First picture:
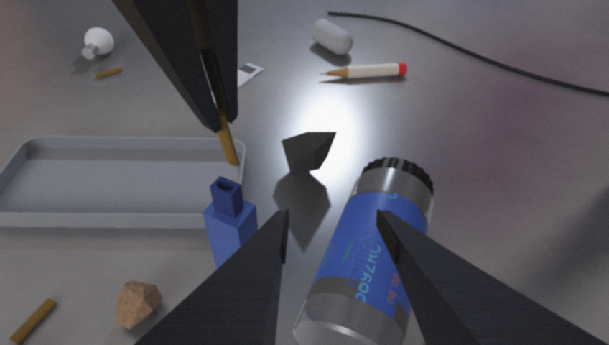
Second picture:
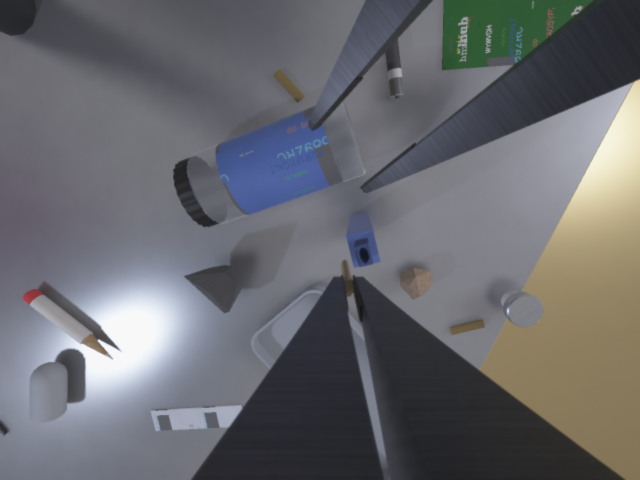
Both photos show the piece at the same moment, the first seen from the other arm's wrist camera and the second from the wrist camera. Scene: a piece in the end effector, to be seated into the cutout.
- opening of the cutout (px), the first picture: [225, 185]
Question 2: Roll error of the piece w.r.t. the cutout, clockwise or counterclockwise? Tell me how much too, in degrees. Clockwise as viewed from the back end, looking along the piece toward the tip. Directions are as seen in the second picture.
15° clockwise
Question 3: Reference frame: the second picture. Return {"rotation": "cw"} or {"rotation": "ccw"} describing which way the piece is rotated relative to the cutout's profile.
{"rotation": "cw"}
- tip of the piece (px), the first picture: [232, 161]
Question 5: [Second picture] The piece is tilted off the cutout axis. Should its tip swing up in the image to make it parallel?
no
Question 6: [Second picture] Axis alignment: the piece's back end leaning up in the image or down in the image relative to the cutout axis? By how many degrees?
4° down
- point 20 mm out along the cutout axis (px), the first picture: [219, 152]
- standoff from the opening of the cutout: 4.0 mm
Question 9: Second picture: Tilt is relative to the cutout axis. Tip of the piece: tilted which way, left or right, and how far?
6° to the left
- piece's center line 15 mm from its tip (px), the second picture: [346, 277]
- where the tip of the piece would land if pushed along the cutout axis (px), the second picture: [344, 265]
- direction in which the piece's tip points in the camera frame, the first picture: [0.08, 0.67, 0.74]
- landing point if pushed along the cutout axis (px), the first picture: [233, 167]
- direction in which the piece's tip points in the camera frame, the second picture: [0.00, -0.26, 0.97]
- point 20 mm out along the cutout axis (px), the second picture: [364, 265]
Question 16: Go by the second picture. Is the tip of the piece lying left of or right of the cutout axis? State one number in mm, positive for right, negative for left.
-9.9
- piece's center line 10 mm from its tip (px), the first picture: [227, 145]
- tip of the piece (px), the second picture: [344, 267]
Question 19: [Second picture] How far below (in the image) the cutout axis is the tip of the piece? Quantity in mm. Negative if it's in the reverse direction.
5.4
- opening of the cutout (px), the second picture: [363, 255]
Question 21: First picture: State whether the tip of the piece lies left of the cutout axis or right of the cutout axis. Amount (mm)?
5.0 mm right
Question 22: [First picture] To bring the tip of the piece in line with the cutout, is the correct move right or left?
left
